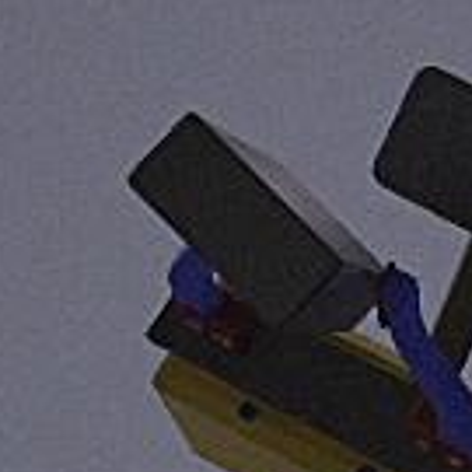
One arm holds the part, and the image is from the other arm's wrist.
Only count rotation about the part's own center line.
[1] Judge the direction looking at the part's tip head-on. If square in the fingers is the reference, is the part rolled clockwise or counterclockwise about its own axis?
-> Clockwise

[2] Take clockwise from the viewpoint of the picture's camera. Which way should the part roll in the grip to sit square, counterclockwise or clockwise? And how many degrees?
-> Counterclockwise, 18 degrees

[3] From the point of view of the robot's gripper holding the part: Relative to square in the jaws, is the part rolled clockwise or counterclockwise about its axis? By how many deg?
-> Counterclockwise, 18 degrees

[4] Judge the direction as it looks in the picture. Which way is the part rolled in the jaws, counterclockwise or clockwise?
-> Clockwise
